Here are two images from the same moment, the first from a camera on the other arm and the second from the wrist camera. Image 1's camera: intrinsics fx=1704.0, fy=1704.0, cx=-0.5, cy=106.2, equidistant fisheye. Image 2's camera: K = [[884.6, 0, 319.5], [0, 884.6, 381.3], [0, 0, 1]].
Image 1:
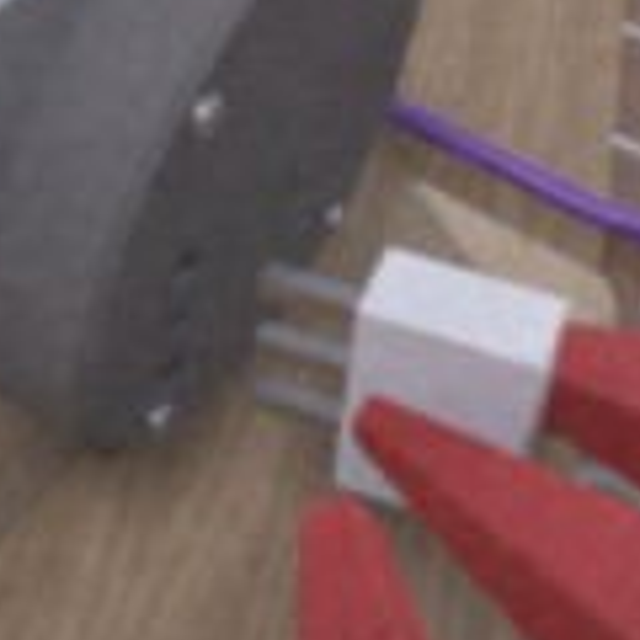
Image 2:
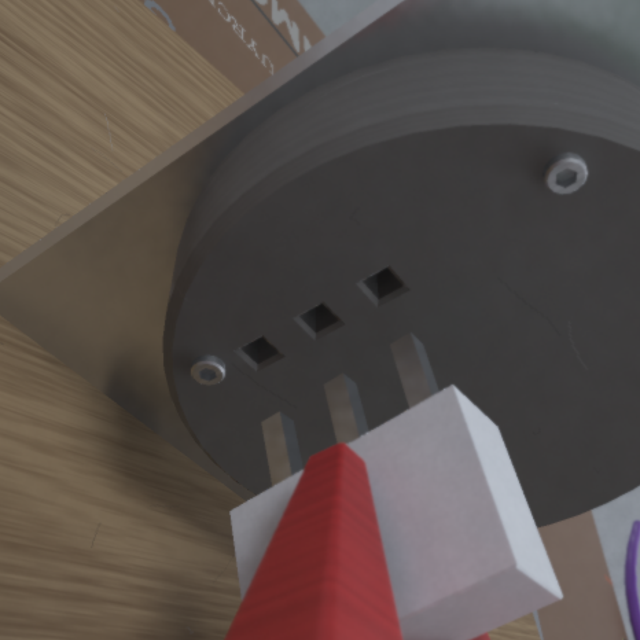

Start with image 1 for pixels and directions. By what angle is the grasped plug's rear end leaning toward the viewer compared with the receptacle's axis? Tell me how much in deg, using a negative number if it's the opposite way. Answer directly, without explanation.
-1

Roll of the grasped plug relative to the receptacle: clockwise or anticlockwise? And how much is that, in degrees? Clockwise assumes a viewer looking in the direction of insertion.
0 deg

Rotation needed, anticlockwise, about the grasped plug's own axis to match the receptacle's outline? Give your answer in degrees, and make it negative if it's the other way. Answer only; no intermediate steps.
0

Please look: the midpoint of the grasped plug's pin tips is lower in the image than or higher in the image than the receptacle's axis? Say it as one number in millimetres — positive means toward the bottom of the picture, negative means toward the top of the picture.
-3.7

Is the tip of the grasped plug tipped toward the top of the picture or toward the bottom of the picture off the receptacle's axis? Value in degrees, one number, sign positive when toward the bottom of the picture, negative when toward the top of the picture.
11

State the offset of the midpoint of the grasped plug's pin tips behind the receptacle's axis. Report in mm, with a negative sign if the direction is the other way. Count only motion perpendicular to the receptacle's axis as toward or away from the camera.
1.6

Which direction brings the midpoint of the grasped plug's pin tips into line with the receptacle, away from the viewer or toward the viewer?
toward
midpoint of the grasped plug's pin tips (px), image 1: (259, 337)
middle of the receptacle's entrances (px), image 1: (179, 321)
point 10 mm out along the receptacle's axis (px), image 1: (237, 354)
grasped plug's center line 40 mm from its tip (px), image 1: (523, 421)
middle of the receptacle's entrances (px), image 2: (319, 321)
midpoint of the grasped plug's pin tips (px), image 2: (339, 384)
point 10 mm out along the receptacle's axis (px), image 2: (319, 366)
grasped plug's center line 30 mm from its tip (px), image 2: (384, 559)
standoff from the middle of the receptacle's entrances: 11.2 mm
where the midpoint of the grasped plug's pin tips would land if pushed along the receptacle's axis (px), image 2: (338, 333)
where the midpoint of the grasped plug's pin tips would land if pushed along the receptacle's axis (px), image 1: (194, 300)
